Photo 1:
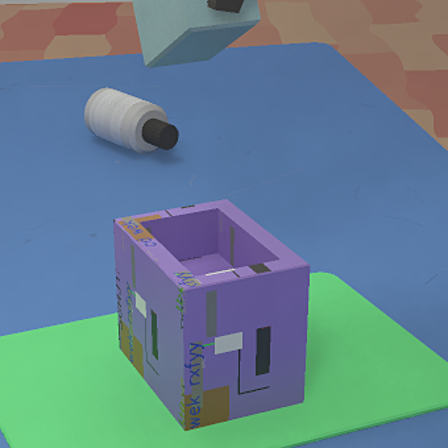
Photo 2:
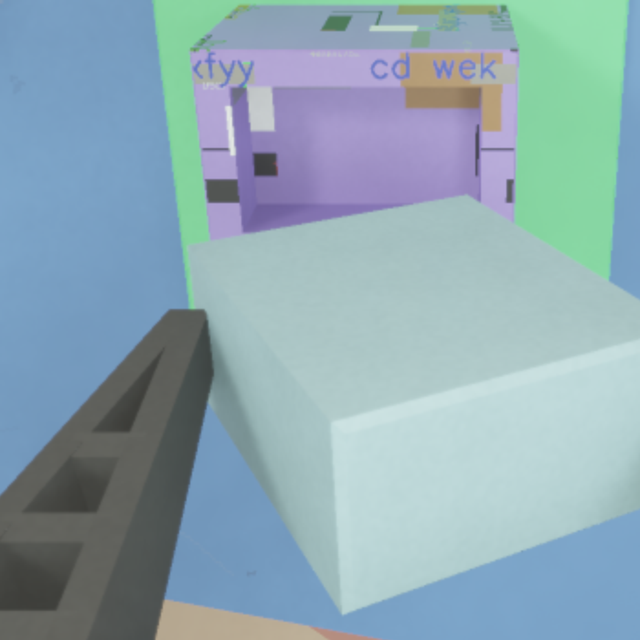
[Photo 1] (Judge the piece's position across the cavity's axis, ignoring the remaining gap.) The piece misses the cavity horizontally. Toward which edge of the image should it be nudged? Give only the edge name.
right
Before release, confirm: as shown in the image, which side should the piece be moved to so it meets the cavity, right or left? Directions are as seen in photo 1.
Right
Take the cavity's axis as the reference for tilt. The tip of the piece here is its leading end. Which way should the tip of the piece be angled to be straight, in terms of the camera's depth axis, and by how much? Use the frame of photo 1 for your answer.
Away from the camera, 26°
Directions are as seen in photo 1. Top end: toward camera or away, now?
away
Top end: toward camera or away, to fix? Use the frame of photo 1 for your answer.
toward
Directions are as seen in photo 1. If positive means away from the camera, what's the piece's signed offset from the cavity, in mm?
+1.3 mm
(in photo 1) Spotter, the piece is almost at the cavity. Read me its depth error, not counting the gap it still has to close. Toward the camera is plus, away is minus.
-1.3 mm
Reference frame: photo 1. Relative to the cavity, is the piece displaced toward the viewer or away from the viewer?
Away from the viewer
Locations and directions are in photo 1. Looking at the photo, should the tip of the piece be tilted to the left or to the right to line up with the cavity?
To the left.
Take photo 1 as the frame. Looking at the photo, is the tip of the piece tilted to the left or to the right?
To the right.
